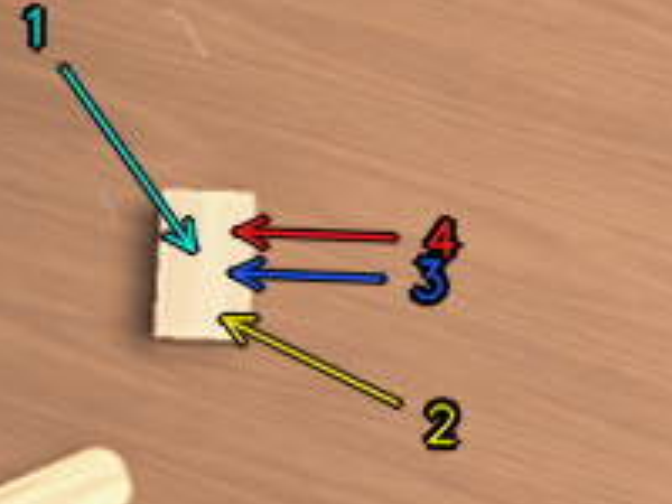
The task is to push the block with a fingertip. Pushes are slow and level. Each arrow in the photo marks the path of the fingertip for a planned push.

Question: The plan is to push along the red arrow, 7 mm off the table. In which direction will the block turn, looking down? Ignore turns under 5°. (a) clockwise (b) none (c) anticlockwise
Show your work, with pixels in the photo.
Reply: The push goes from [394, 237] to [237, 231].
In the photo, it goes mostly left.
The center of mass is at [207, 269].
The push's line passes above the center of mass.
Pushing left, above the center of mass, turns it counterclockwise.
Answer: c
